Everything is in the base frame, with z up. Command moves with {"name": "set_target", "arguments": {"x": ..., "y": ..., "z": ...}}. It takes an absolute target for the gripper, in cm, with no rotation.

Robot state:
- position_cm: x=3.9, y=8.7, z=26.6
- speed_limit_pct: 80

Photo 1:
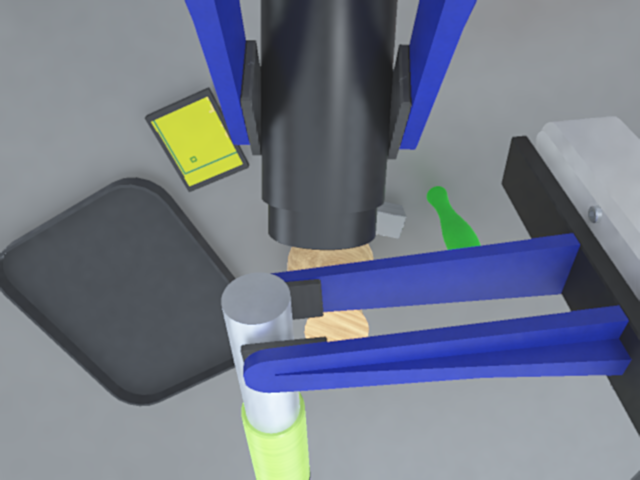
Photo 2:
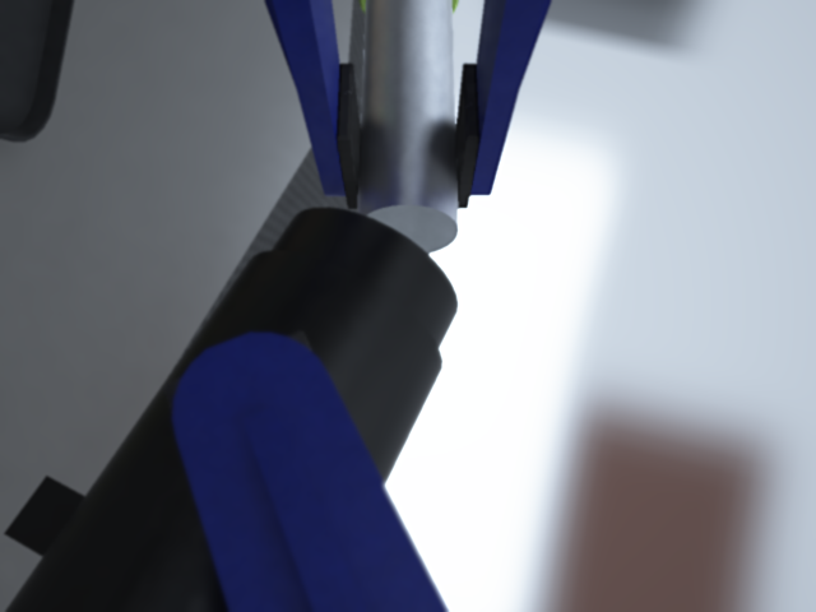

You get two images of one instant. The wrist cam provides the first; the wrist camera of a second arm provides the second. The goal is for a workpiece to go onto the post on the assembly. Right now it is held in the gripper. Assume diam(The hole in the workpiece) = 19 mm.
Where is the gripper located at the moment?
x=3.9, y=8.7, z=26.6

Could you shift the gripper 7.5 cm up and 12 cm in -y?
{"name": "set_target", "arguments": {"x": 3.9, "y": -3.3, "z": 34.1}}
